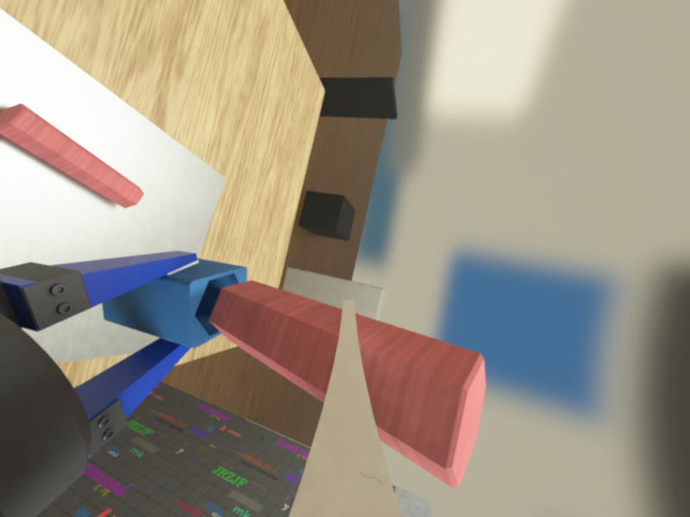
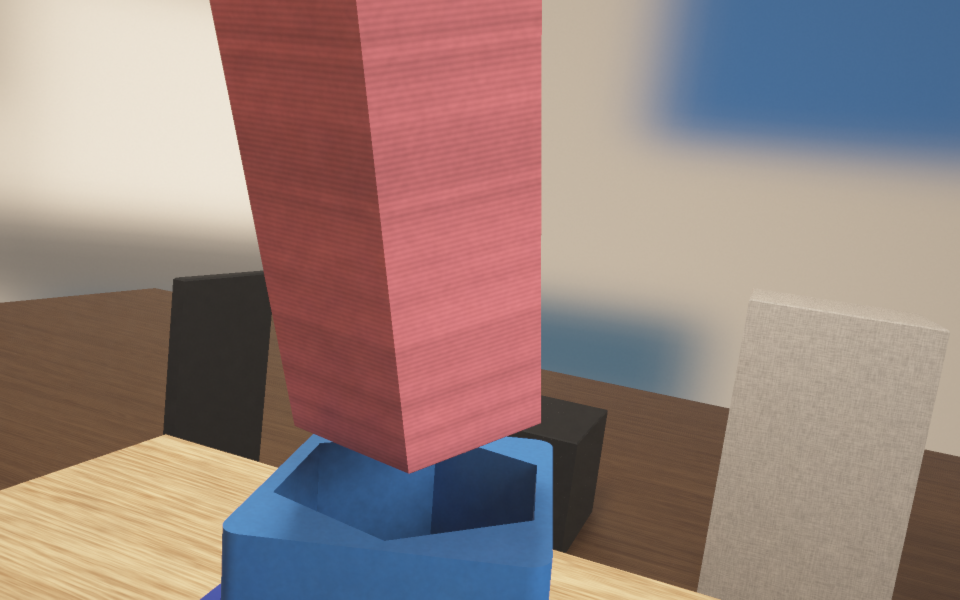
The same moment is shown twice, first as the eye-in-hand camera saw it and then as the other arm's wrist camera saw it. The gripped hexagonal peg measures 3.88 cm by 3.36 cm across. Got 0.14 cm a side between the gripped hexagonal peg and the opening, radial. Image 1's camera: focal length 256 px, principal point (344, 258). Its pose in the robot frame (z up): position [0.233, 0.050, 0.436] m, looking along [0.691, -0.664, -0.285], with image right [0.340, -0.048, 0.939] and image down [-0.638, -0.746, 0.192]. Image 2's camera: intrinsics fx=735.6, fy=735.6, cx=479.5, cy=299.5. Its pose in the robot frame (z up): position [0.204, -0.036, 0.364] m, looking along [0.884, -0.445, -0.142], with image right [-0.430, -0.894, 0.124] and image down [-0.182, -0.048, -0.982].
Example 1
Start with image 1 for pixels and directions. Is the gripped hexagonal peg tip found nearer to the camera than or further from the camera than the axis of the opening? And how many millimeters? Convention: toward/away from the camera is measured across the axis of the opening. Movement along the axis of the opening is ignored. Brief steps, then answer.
Image 1: tip at (239, 308), opening at (222, 303)
Image 2: tip at (424, 389), opening at (415, 477)
Let g be the gap along the axis, d the offset away from image 1's camera, and s the offset downward in image 1
s ≈ 0.7 mm
In image 1 it looks 10.6 mm out along the axis: 0.76 g + 0.64 d = 10.6
In image 2 it looks 0.5 mm across the axis (right is positive): 0.61 d + 0.79 s = 0.5
Solving: g = 14.0 mm, d = -0.1 mm
Final answer: nearer, 0.1 mm
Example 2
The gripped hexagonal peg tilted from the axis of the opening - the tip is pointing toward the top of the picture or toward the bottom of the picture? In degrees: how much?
up, 6°
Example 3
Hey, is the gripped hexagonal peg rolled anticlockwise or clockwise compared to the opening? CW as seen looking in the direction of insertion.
anticlockwise
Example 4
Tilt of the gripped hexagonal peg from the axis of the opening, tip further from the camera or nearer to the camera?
further
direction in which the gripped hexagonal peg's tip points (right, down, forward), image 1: [-0.77, -0.12, 0.63]
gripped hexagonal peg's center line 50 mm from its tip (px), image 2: (392, 36)
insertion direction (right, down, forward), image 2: [-0.07, 0.99, 0.14]
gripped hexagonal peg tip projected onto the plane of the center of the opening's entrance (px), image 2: (418, 478)
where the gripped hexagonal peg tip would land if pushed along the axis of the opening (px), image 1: (222, 304)
